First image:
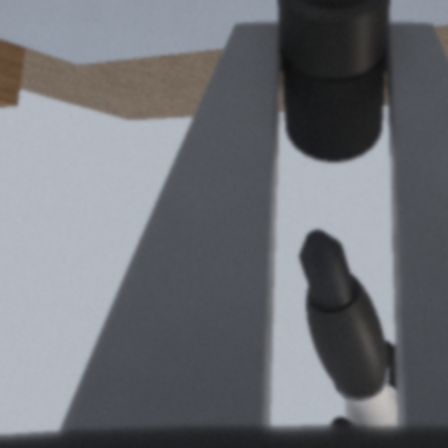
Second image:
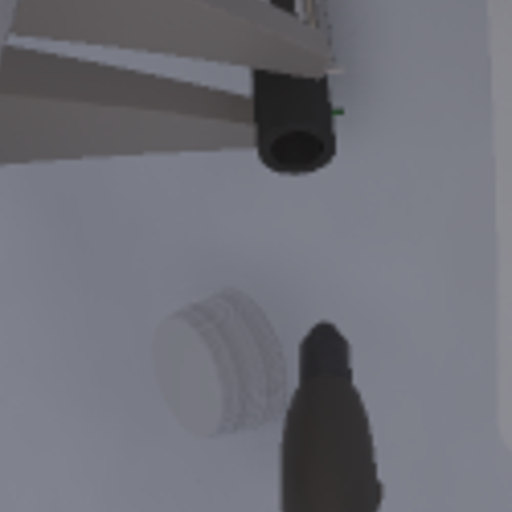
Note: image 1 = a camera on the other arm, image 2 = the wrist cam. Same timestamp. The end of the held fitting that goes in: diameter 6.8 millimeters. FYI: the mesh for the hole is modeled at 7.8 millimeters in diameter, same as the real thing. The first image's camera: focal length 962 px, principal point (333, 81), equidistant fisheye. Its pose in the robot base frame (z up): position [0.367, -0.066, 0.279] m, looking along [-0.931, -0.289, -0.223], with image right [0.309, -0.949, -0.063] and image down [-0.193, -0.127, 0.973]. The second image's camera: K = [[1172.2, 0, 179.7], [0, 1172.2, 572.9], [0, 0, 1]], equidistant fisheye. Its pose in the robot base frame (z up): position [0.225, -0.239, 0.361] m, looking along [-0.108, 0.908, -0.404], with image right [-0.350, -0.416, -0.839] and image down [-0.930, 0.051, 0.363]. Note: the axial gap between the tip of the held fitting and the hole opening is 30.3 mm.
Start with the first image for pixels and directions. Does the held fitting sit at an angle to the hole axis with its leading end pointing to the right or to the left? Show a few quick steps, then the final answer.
Leading end at (316, 237)
50 mm back along its center line: (371, 409)
If it were straight, that would be at (320, 373)
The difference has a component of 50.2 px to the right
At about 5.35 px/mm, that's 50.2 / 5.35 = 9.4 mm
Its rear end leans asin(9.4 / 50) = 11° that way, so its leading end points to the left
=> Left

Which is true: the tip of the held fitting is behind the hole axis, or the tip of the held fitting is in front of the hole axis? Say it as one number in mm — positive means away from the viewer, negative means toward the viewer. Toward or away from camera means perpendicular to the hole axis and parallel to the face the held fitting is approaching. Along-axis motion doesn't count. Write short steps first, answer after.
The first image: leading end at (316, 237), hole at (333, 123)
The second image: leading end at (324, 330), hole at (297, 149)
Let g be the gap along the axis, d the offset away from the first image's camera, and s the offset to the right in the first image
s ≈ -2.6 mm
In the first image it looks 16.7 mm out along the axis: 0.62 g - 0.78 d - 0.01 s = 16.7
In the second image it looks 24.8 mm out along the axis: 0.74 g + 0.33 d - 0.59 s = 24.8
Solving: g = 30.3 mm, d = 2.7 mm
=> +2.7

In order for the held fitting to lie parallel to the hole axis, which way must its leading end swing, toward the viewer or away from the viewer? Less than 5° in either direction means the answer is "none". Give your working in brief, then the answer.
Leading end at (316, 237)
50 mm back along its center line: (371, 409)
If it were straight, that would be at (320, 373)
The difference has a component of 39.2 px toward the viewer
At about 4.86 px/mm, that's 39.2 / 4.86 = 8.1 mm
Its rear end leans asin(8.1 / 50) = 9° that way, so its leading end points away from the viewer
=> Toward
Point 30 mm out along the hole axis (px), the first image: (333, 252)
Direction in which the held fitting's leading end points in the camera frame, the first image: [-0.19, -0.75, -0.63]
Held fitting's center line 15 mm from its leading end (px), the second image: (326, 409)
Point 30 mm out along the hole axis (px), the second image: (314, 314)
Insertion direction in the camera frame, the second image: [-0.02, -0.93, 0.37]
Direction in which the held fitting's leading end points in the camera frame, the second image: [0.06, -0.81, 0.58]
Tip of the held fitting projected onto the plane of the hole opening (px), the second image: (306, 164)
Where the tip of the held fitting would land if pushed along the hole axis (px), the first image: (312, 105)

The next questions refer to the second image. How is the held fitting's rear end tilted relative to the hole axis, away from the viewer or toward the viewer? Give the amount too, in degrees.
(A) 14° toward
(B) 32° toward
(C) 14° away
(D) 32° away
A

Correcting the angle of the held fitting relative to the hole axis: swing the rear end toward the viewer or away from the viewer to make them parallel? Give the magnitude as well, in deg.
14° away
